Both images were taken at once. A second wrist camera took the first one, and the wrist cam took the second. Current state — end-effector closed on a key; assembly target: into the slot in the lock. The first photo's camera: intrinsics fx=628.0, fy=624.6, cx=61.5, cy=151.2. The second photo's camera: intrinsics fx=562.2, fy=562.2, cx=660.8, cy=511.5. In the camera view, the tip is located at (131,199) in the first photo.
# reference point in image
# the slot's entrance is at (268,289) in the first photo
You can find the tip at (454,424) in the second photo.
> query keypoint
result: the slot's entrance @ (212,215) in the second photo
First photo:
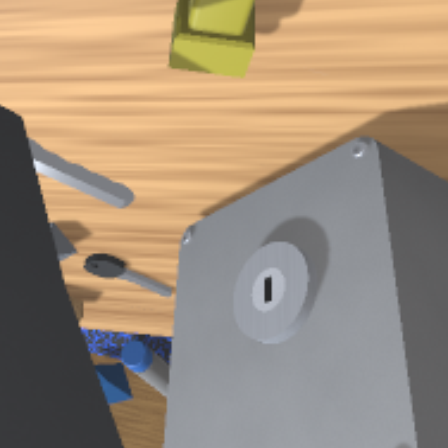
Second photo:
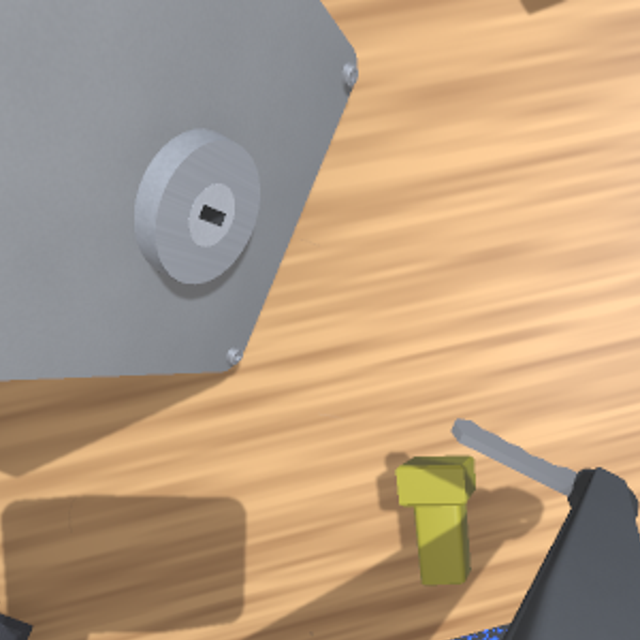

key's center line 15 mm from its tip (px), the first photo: (80,176)
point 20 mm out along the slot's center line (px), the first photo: (216,266)
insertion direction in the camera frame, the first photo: [0.86, 0.40, 0.31]
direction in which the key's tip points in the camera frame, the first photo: [0.86, 0.40, 0.31]
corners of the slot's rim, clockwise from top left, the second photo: (203,204), (226,213), (221,227), (198,218)
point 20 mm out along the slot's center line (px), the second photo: (309,268)
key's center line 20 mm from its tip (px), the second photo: (530,463)
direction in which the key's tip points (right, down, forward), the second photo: [-0.86, -0.44, -0.26]
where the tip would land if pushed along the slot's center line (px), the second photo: (178,285)
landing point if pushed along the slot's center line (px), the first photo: (310,281)
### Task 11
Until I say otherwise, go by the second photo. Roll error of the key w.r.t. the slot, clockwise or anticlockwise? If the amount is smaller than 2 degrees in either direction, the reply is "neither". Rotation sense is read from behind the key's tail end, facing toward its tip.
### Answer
anticlockwise
